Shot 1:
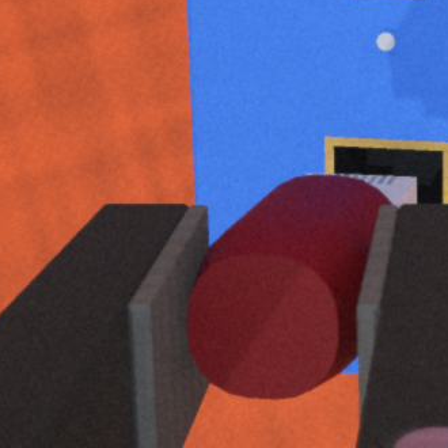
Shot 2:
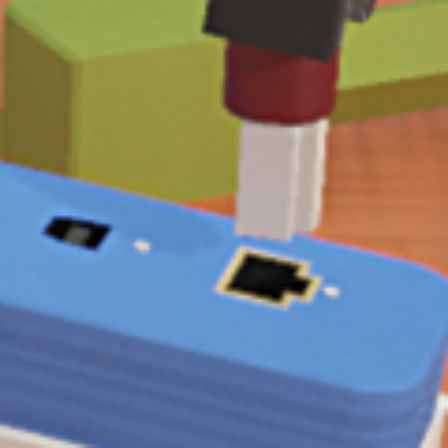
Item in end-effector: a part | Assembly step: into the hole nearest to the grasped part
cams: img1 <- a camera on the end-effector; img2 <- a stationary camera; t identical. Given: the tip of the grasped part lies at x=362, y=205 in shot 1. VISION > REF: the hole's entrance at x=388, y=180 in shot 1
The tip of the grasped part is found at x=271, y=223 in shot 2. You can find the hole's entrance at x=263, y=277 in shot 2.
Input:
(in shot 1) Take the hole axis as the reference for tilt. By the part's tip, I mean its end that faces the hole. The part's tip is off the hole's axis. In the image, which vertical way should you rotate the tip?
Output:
Up

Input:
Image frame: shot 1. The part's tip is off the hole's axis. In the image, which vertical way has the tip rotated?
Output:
Down

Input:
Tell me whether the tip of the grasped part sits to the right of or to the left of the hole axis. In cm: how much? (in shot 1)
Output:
left, 0.10 cm

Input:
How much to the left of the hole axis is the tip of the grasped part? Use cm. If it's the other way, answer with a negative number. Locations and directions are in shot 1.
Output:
+0.10
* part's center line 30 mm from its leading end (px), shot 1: x=287, y=296
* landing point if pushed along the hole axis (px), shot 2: x=261, y=280
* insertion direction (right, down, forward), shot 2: [-0.14, 0.82, 0.55]
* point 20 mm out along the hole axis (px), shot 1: x=341, y=250

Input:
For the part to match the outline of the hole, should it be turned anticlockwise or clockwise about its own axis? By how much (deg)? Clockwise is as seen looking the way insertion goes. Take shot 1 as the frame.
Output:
0°
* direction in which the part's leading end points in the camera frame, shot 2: [-0.04, 0.87, 0.50]
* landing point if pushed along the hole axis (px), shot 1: x=379, y=179
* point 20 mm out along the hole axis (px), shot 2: x=289, y=130

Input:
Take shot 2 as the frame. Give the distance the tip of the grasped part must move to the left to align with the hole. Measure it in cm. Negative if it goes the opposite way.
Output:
-0.01
